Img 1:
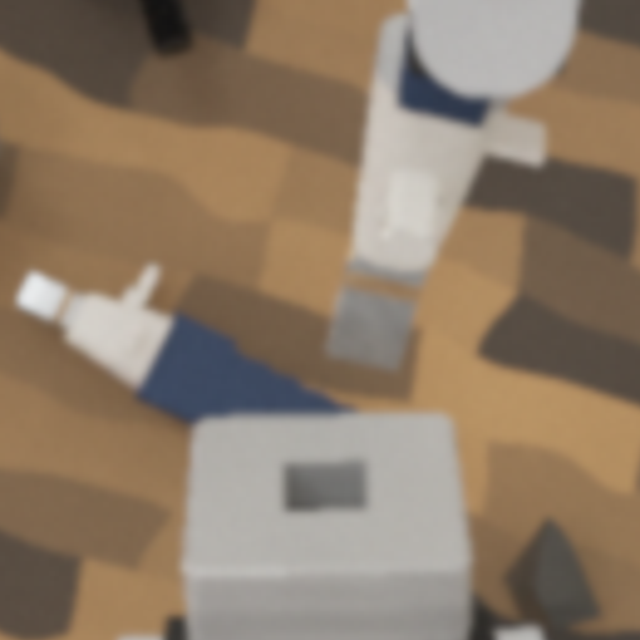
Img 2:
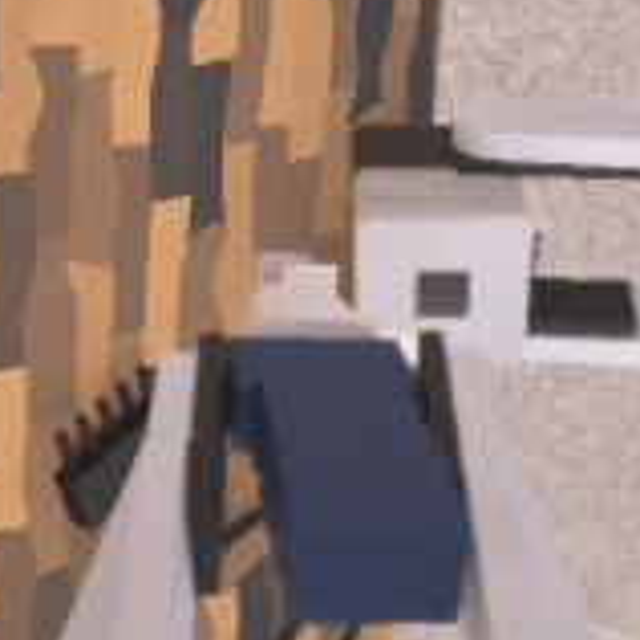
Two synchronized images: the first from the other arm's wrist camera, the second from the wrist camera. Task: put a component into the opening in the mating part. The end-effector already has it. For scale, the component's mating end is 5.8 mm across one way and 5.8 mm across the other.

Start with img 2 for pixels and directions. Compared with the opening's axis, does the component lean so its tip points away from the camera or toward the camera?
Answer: away
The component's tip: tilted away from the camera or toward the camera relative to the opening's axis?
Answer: away
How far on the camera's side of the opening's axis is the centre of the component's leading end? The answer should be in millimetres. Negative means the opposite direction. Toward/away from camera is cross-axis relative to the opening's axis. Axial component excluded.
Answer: +4
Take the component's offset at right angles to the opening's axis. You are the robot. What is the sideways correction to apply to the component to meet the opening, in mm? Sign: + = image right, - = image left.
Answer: +18 mm
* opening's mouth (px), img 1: [325, 485]
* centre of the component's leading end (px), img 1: [364, 343]
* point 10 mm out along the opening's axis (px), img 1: [322, 367]
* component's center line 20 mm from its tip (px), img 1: [423, 135]
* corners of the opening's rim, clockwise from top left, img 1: [282, 462], [366, 461], [369, 509], [282, 511]
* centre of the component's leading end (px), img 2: [281, 277]
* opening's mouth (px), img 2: [442, 294]
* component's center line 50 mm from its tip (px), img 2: [348, 480]
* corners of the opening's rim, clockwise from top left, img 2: [416, 272], [470, 271], [468, 317], [415, 317]
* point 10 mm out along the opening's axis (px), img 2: [449, 344]
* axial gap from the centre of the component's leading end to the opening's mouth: 1 mm
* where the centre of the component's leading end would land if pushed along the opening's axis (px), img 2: [281, 271]
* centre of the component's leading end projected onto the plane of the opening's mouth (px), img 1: [364, 356]
